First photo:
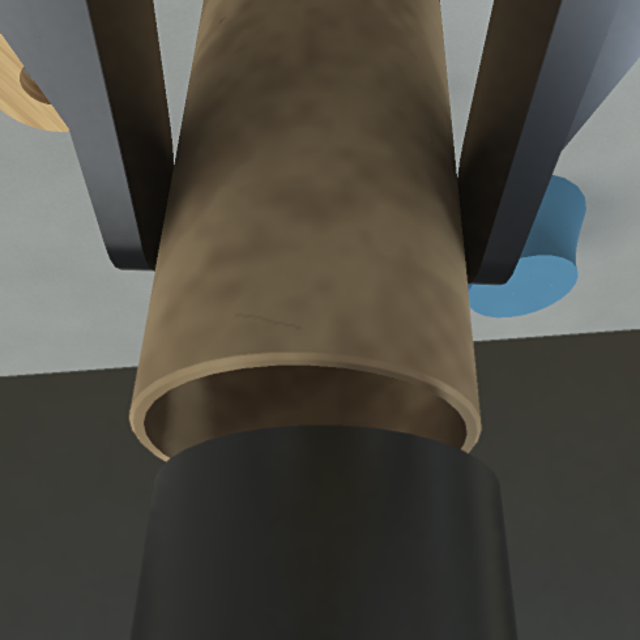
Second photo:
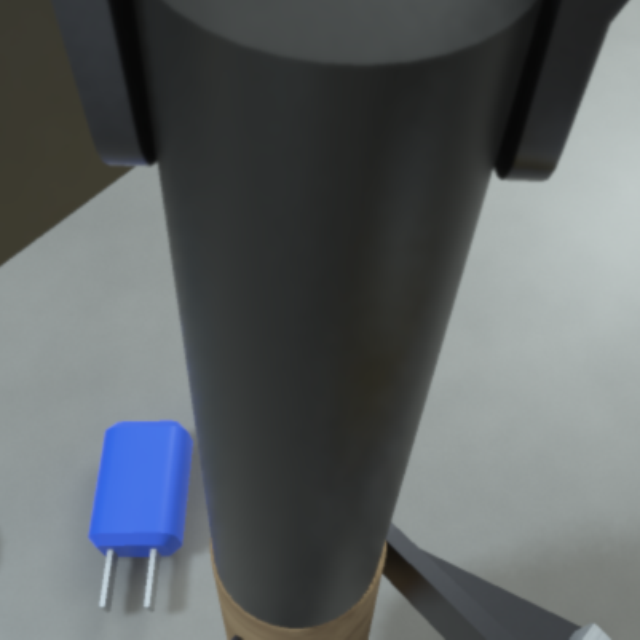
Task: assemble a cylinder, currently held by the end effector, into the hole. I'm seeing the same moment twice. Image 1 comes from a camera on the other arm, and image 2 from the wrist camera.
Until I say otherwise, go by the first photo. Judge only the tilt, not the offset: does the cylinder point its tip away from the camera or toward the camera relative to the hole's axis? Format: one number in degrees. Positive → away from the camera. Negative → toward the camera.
2
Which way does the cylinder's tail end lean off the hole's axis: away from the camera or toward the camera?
toward
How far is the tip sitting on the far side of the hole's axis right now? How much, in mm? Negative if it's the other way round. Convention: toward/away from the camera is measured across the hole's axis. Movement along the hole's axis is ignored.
-1.9
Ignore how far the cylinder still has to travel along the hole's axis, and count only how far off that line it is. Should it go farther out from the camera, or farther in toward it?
Farther out from the camera, 1.9 mm.
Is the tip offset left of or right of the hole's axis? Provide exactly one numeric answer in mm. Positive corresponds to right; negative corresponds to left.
2.1
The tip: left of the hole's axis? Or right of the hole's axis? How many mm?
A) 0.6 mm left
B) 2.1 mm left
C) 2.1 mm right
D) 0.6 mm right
C
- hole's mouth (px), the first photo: x=306, y=439
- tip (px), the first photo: x=327, y=498
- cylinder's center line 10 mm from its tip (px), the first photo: x=325, y=618
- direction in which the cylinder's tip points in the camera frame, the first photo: [0.01, -0.83, 0.56]
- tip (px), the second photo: x=297, y=540
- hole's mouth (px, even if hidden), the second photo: x=298, y=537
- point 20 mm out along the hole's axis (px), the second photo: x=298, y=492
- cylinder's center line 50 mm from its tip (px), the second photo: x=307, y=409
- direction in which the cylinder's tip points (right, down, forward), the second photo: [-0.08, 0.62, 0.78]
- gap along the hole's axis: 6.2 mm
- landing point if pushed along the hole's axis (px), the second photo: x=297, y=552
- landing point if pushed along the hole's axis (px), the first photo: x=329, y=432
